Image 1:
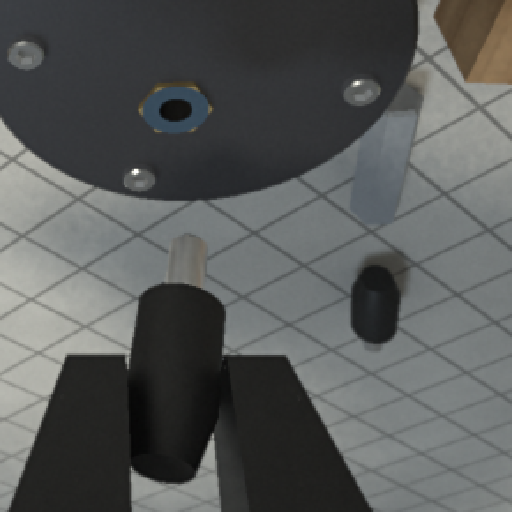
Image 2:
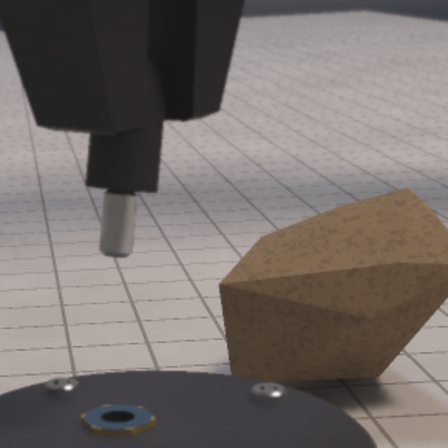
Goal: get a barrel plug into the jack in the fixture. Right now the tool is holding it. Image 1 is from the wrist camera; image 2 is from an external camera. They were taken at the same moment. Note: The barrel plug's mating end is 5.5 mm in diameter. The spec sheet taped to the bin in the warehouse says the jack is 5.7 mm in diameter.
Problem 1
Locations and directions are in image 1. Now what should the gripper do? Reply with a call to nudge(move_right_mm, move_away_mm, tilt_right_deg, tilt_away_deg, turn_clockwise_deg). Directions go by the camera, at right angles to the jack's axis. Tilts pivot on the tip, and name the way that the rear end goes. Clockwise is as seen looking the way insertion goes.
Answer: nudge(0.0, 0.9, 10, 2, 0)
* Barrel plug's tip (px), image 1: x=189, y=242
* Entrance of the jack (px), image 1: x=175, y=110
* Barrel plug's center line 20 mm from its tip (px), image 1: x=174, y=370
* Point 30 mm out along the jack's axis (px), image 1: x=191, y=259
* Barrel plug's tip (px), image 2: x=115, y=256
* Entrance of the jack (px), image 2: x=117, y=416
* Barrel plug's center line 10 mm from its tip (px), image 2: x=120, y=195
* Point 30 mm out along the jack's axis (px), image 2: x=110, y=241
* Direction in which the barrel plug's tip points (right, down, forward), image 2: [-0.08, 1.00, 0.05]
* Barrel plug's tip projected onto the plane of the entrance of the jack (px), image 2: x=122, y=417
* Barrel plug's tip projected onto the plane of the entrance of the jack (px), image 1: x=175, y=106
